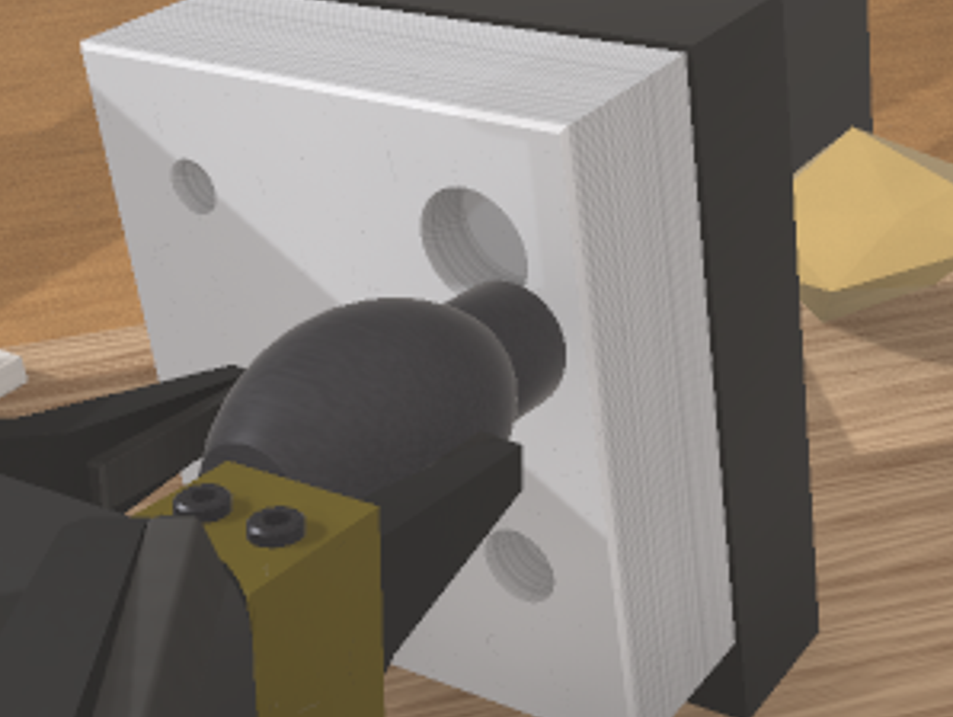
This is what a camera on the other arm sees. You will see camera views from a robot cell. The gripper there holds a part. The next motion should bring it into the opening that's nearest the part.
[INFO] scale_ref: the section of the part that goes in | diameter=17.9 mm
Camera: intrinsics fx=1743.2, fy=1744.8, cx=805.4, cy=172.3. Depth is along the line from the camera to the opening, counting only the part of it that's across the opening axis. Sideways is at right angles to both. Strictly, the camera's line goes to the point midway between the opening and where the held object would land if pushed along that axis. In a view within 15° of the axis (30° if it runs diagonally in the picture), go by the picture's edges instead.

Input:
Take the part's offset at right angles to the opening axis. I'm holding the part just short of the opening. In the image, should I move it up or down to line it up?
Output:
up

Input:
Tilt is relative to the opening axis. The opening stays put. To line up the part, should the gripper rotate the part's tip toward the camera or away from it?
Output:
Rotate the tip 8.0° toward the camera.

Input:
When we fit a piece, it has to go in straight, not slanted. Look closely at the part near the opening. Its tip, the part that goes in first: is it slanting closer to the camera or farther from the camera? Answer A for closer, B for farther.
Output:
B

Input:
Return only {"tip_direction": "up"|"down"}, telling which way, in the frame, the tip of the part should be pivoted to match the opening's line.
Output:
{"tip_direction": "up"}

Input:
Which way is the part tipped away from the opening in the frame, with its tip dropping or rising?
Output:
dropping

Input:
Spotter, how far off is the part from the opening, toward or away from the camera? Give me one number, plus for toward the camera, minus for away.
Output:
+5.9 mm

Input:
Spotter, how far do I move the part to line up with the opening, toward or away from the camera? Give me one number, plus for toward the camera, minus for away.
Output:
-5.9 mm
